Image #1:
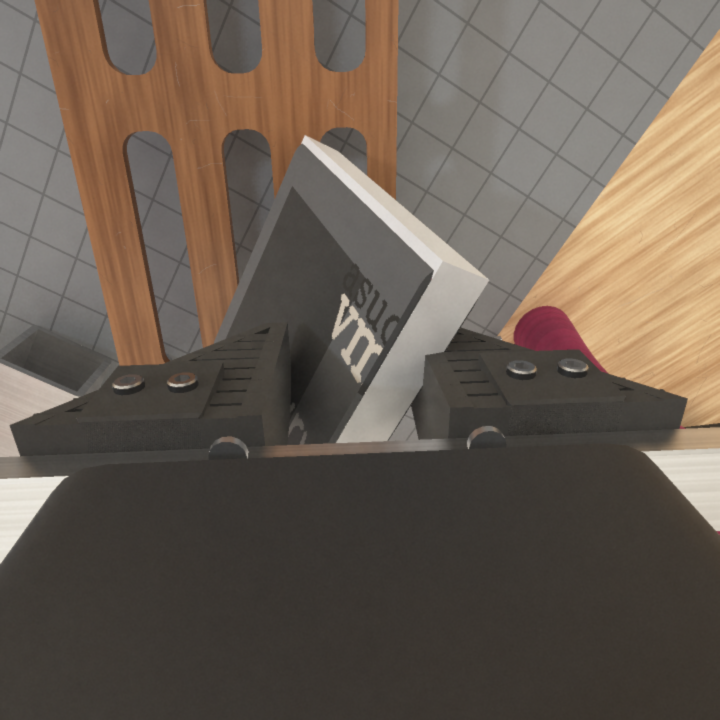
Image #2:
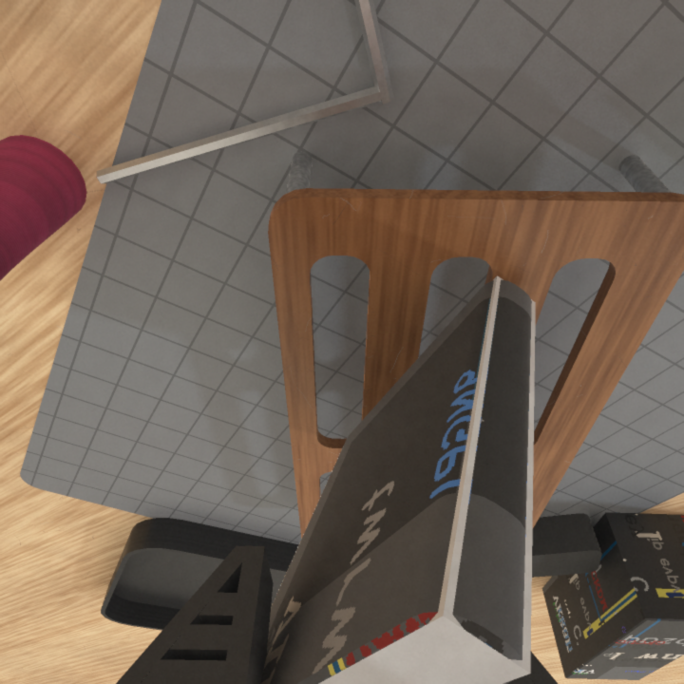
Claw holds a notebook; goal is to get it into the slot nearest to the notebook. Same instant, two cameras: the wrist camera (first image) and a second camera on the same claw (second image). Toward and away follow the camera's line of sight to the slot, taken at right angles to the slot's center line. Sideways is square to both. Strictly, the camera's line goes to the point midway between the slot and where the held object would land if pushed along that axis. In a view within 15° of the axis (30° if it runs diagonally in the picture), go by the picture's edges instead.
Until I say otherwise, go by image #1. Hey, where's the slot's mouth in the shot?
[257, 260]
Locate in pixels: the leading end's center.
[270, 259]
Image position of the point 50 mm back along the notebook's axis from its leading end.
[318, 350]
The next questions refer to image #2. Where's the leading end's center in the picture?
[425, 383]
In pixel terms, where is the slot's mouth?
[441, 371]
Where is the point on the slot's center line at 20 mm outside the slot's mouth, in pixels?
[452, 432]
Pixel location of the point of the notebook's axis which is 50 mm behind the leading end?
[378, 538]
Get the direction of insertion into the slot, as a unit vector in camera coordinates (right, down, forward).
[0.01, -0.70, 0.71]
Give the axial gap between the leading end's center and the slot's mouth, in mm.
3.5 mm
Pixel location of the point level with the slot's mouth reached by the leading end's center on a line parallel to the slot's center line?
[424, 373]
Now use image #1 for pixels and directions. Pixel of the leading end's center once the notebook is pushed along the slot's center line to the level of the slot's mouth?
[271, 256]
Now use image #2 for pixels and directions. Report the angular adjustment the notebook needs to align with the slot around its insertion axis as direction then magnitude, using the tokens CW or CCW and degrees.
CCW 28
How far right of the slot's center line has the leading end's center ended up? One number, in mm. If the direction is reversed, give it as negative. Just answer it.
-4.6
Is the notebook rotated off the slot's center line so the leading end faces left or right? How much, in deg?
Right, 14°
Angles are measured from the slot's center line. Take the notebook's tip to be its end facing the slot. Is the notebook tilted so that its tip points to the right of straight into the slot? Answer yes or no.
yes
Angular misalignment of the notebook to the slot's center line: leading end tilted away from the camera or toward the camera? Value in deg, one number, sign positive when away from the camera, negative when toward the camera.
15
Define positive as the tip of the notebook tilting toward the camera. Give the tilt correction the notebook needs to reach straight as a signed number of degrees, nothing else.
15
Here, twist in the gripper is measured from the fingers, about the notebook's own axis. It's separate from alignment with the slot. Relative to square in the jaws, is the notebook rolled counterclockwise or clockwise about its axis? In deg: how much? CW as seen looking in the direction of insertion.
Clockwise, 29°
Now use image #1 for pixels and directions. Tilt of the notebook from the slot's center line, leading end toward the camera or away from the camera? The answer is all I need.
Toward
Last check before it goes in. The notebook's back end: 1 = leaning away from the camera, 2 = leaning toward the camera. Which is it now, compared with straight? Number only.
1
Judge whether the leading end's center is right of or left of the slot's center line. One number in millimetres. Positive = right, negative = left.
3.5
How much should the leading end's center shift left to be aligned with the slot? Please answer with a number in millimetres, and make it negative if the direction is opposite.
3.5
